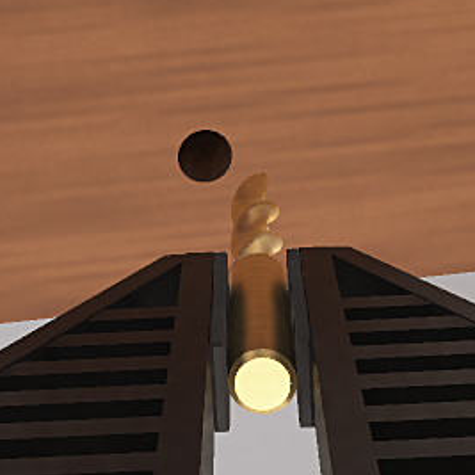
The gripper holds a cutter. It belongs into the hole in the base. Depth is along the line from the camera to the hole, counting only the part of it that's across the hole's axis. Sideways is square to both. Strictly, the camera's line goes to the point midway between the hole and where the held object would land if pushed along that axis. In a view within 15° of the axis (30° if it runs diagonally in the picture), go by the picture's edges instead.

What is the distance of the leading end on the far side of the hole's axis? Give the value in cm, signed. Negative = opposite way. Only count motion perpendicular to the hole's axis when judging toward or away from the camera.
-0.21
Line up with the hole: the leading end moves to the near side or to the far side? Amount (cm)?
far side, 0.21 cm
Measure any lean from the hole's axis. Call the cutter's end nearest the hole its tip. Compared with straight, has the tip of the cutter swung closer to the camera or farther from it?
farther
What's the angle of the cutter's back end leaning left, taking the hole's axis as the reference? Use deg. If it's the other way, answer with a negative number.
6
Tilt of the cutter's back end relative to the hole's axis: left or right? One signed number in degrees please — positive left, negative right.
6
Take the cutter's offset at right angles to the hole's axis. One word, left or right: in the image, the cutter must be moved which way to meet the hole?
left
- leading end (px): [254, 193]
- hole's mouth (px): [205, 156]
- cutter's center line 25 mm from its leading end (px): [257, 256]
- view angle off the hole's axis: 17°
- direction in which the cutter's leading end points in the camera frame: [0.00, -0.25, 0.97]
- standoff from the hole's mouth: 2.68 cm
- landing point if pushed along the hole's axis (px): [221, 130]
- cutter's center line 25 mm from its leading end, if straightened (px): [295, 271]
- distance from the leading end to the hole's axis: 0.39 cm
